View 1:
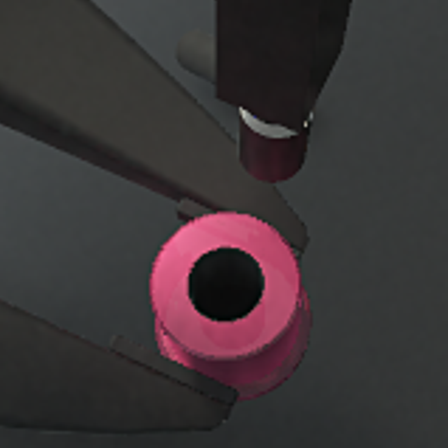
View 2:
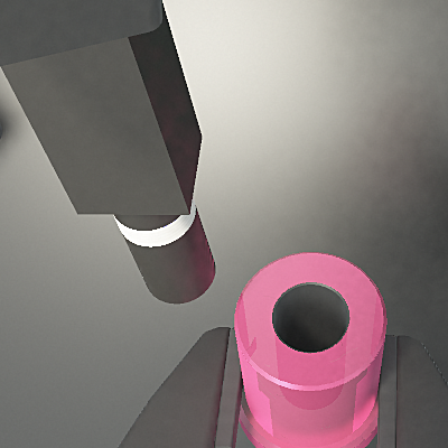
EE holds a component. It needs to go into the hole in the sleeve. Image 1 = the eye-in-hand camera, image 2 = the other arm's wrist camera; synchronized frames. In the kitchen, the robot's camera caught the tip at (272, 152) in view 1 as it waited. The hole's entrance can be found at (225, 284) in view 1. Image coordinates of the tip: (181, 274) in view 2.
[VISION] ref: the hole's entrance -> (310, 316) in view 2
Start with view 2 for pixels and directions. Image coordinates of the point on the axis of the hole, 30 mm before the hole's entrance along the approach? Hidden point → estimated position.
(309, 167)
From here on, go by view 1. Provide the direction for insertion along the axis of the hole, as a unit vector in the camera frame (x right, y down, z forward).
[-0.05, 0.31, 0.95]
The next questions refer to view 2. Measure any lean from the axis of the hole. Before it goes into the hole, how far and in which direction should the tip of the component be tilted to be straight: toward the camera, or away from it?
2° away from the camera
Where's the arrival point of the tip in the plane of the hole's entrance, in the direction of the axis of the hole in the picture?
(190, 313)
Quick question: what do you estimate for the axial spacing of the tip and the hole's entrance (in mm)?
9.4
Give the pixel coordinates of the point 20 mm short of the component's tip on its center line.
(136, 162)
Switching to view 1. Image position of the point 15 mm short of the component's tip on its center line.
(278, 88)
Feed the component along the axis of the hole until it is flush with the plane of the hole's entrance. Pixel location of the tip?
(272, 180)
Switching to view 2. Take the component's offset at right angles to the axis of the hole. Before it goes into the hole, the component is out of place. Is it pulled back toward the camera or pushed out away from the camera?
Pushed out
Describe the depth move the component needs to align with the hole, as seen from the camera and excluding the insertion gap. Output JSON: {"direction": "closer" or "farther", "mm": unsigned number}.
{"direction": "closer", "mm": 2.5}
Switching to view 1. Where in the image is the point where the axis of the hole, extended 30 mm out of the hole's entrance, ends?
(209, 205)
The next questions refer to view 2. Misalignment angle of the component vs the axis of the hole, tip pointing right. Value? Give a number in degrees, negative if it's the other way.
4
